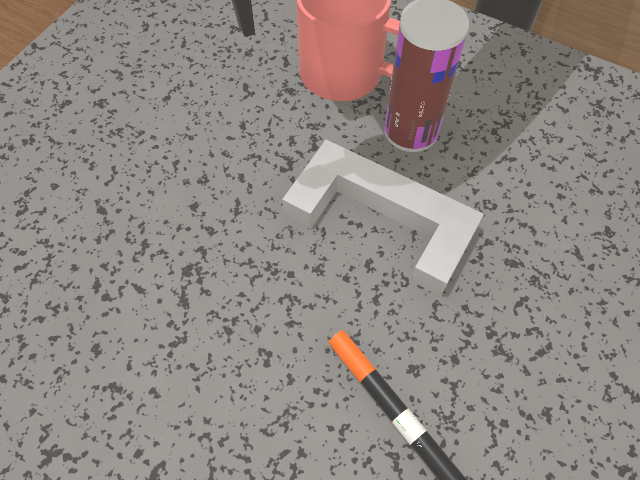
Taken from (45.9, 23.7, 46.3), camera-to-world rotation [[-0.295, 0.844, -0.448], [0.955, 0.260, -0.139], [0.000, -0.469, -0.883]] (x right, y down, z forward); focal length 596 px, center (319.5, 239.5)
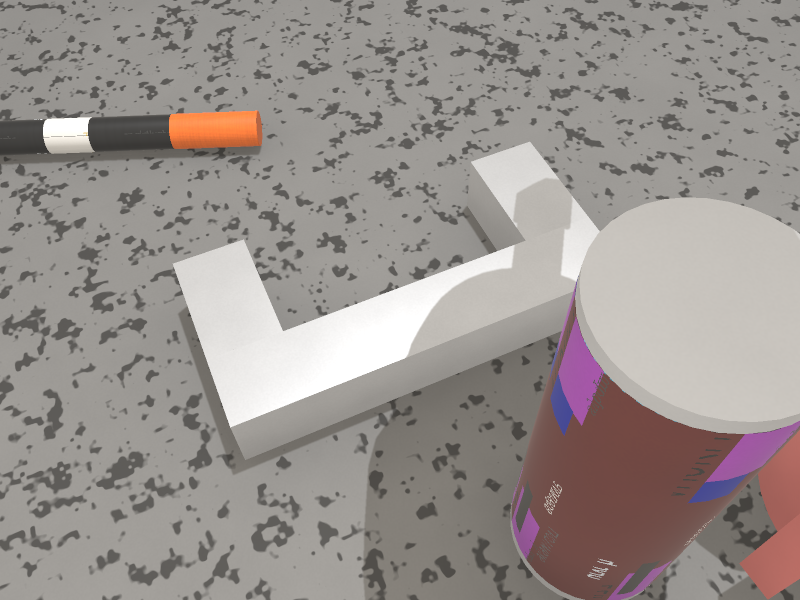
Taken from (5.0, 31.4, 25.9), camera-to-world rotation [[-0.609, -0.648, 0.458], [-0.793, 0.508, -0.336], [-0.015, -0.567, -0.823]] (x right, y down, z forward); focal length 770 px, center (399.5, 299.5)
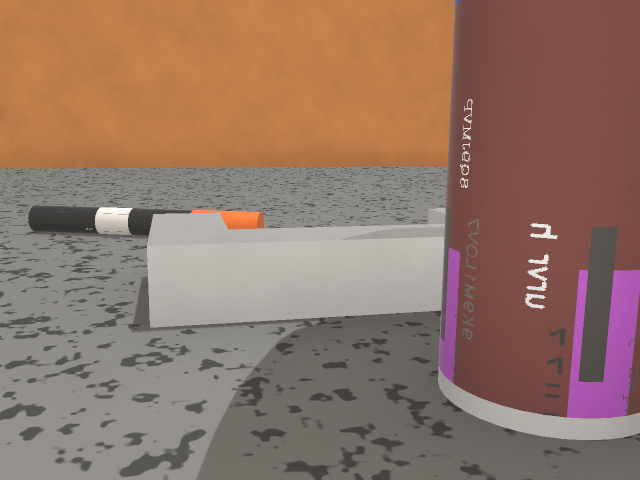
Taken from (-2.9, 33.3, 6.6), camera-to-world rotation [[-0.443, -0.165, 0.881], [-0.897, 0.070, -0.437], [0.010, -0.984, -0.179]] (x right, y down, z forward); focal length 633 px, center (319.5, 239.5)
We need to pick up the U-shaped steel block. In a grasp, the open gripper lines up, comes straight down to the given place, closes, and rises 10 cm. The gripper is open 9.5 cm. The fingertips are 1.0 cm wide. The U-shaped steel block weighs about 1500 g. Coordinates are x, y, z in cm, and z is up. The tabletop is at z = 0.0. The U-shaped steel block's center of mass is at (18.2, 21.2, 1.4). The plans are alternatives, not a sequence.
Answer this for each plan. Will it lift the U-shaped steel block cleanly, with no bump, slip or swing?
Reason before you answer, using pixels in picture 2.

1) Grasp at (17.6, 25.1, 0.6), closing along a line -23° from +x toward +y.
Open fingertips: (313, 281) and (365, 501)
Their height above the table: 0.6 cm
Way in: clear.
The fingers overlap it by 2.1 cm from their tips.
Width at the pads: 3.0 cm
Once gripped, the pads press on it about 10° from head-on.
Weight: about 1500 g
Center of mass: (409, 305), 3.9 cm horizontally from the middle of where it's gripped
That's more twist than the pads can resist.
Answer: No.

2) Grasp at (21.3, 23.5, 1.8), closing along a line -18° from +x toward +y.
Open fingertips: (284, 191) and (351, 378)
Their height above the table: 1.8 cm
Way in: a finger hits the U-shaped steel block at (364, 363).
Answer: No.
